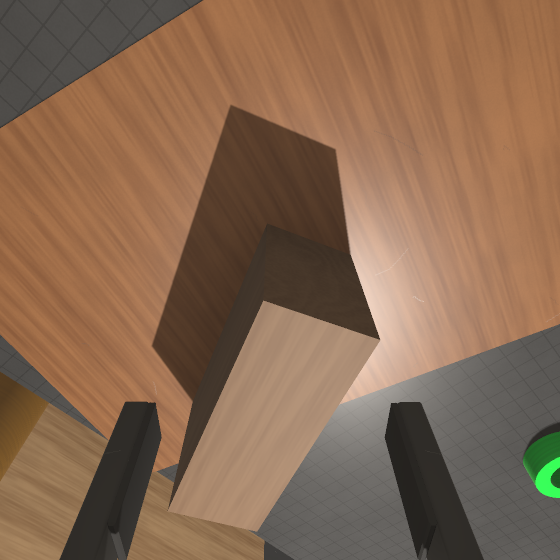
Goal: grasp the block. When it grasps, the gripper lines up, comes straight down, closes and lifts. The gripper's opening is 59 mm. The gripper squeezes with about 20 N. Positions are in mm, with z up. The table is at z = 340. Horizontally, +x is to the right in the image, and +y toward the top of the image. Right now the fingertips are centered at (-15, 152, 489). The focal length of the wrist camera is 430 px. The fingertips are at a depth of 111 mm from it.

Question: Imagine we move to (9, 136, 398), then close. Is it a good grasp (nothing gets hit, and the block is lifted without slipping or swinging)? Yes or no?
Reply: No
